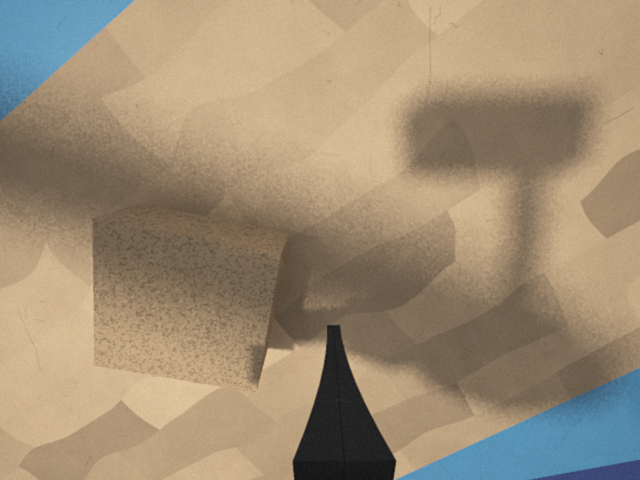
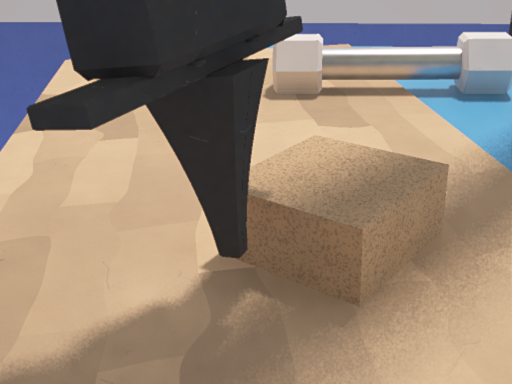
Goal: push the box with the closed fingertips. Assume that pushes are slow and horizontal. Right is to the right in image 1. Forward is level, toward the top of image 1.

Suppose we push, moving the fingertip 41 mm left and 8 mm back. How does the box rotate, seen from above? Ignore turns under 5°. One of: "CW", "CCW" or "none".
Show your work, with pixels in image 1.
The push goes from (333, 330) to (242, 345).
In image 1, it goes mostly left.
The center of mass is at (196, 295). Projected to the push's height, it's at (189, 304).
The push's line passes below the center of mass.
Pushing left, below the center of mass, turns it clockwise.
Answer: CW
